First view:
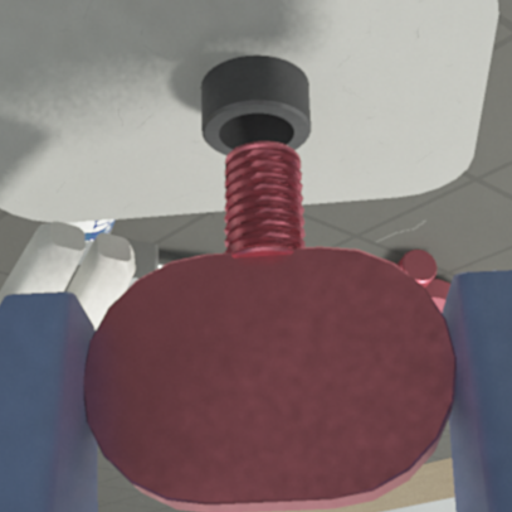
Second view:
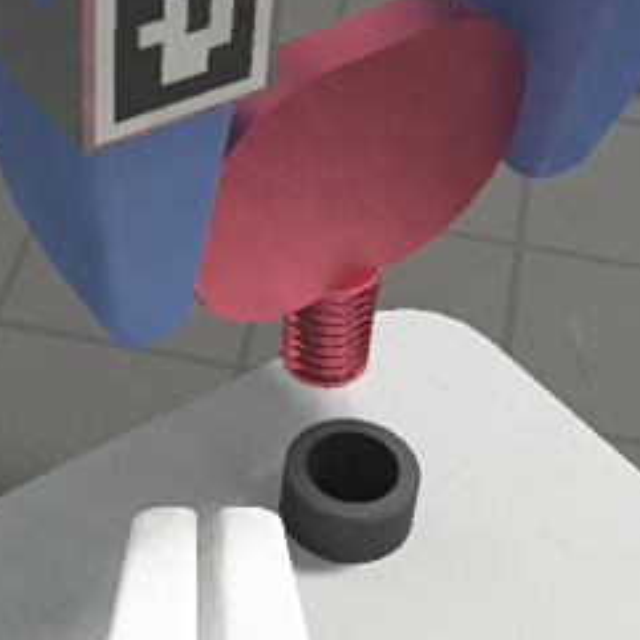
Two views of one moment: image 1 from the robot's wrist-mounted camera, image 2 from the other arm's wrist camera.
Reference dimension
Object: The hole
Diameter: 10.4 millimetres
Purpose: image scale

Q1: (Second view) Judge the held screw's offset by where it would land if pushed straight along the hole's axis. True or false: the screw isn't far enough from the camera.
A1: False
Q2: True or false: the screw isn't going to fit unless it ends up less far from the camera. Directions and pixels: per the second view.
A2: True
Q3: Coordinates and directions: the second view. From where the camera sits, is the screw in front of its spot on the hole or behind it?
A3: behind
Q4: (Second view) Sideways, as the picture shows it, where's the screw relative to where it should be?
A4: Too far left
